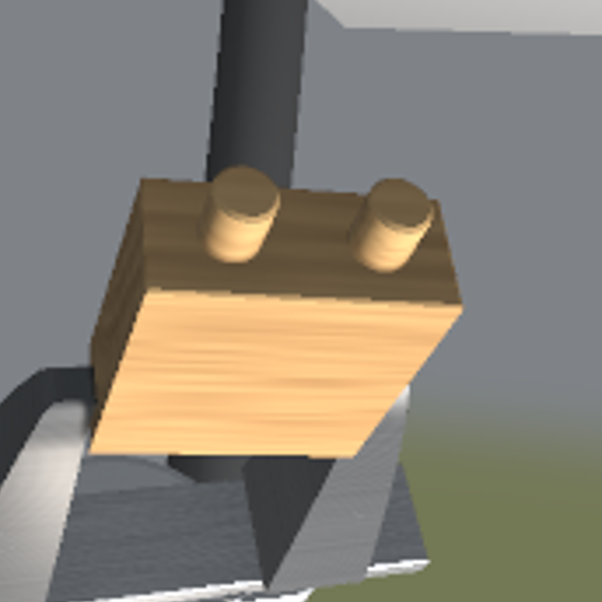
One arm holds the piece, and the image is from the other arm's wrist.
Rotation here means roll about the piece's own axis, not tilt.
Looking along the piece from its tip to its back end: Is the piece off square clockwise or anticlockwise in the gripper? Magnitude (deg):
6 degrees clockwise
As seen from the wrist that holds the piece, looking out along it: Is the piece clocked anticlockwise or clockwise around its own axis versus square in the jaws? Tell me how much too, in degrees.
6 degrees anticlockwise
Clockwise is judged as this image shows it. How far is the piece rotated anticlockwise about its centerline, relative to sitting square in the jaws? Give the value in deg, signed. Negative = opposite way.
-6
